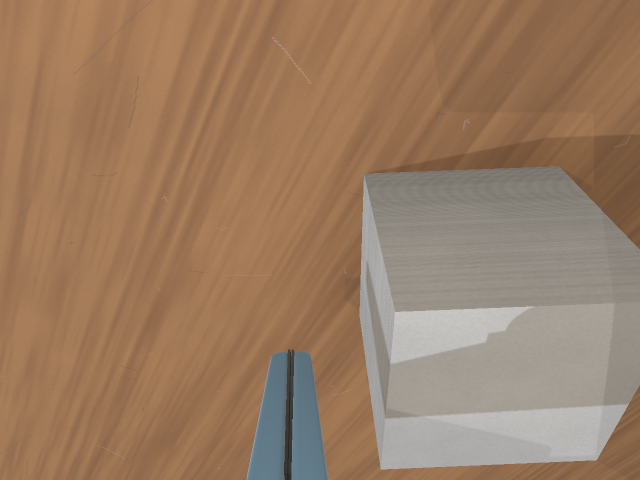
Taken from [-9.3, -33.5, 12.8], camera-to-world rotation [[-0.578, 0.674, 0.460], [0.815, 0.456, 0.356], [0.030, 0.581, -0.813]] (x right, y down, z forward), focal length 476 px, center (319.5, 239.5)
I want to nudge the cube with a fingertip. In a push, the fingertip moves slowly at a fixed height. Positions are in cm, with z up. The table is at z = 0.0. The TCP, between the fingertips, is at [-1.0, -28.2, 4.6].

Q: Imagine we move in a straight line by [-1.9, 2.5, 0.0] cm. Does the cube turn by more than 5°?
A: No.
